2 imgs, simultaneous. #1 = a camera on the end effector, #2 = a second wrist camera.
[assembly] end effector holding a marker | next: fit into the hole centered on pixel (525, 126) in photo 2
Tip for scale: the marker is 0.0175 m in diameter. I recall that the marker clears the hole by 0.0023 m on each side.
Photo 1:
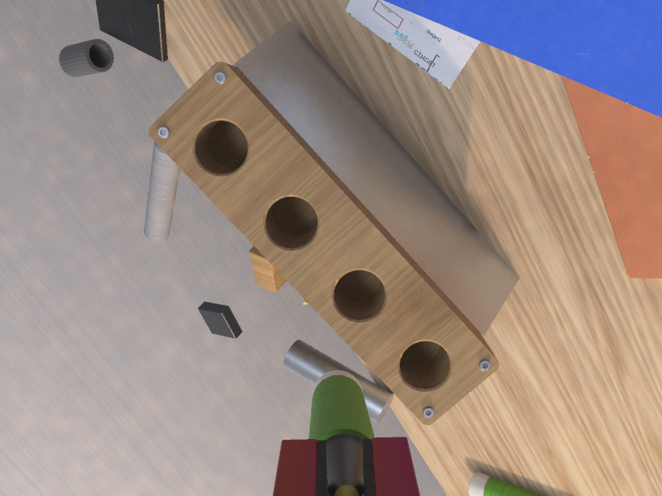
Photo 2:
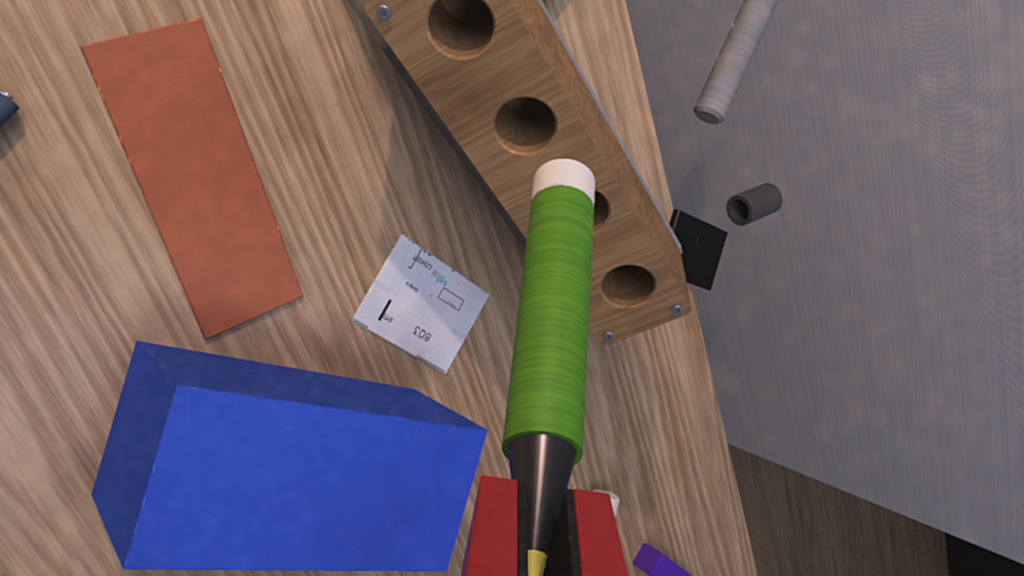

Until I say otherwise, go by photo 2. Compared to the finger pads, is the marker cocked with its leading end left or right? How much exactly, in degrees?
Right, 1 deg

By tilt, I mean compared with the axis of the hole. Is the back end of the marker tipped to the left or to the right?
left

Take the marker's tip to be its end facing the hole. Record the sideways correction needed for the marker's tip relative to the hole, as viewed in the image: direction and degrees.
Left, 3°

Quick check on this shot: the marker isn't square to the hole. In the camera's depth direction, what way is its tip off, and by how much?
Toward the camera, 11°

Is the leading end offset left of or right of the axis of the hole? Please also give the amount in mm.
Right, 13.2 mm

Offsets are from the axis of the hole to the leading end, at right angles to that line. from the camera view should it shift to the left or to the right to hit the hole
to the left

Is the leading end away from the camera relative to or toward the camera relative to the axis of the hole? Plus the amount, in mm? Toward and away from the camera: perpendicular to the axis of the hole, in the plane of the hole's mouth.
Toward, 17.1 mm

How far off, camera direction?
17.1 mm too close to the camera.
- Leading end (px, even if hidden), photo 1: (337, 394)
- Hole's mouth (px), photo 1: (359, 295)
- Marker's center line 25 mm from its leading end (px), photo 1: (338, 409)
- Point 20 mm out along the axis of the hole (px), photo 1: (361, 308)
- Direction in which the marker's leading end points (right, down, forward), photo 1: [0.00, 0.00, 1.00]
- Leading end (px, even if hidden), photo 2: (564, 180)
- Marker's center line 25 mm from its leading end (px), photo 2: (559, 243)
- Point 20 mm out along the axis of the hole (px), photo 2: (523, 154)
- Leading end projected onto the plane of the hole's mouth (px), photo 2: (563, 83)
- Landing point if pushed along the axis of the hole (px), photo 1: (336, 338)

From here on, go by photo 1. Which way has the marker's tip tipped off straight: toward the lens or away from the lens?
Away from the lens, by 11°.

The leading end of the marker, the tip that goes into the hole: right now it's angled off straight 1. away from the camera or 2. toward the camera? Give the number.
1
